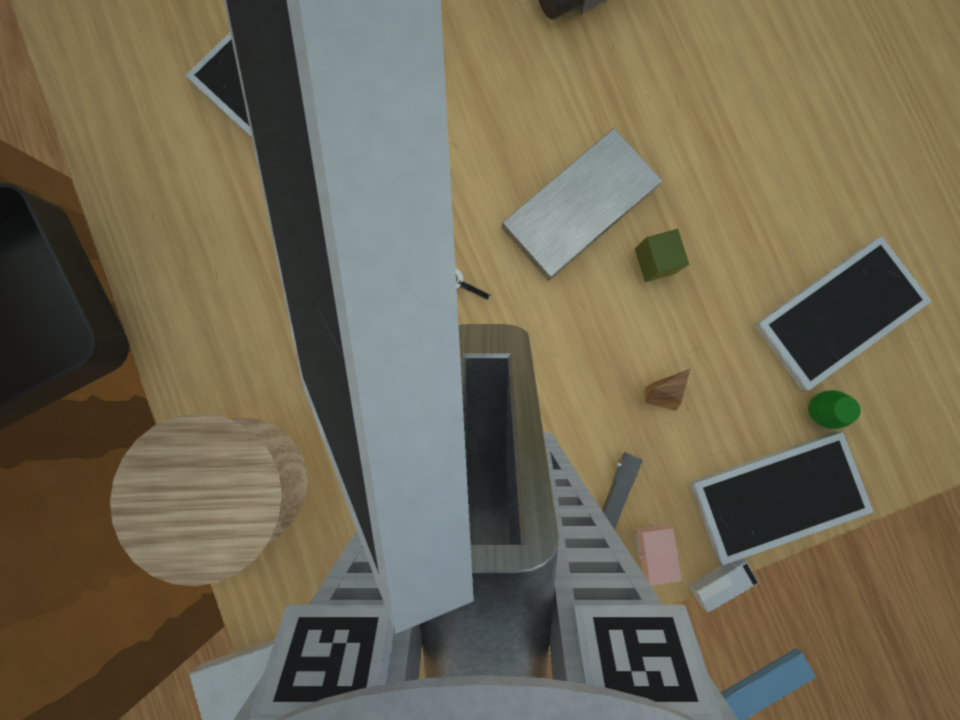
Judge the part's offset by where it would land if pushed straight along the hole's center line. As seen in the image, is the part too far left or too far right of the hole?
Too far left

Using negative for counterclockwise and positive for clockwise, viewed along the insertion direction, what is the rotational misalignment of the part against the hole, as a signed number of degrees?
-26°

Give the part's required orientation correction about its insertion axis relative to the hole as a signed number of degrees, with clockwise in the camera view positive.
26°

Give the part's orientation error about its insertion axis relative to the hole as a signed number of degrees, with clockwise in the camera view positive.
-26°

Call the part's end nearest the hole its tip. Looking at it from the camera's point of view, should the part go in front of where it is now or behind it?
behind

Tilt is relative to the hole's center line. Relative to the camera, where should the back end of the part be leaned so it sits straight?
Toward the camera

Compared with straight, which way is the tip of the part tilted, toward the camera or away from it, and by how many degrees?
Toward the camera, 2°

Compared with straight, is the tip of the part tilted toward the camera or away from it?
The tip is tilted 2° toward the camera.
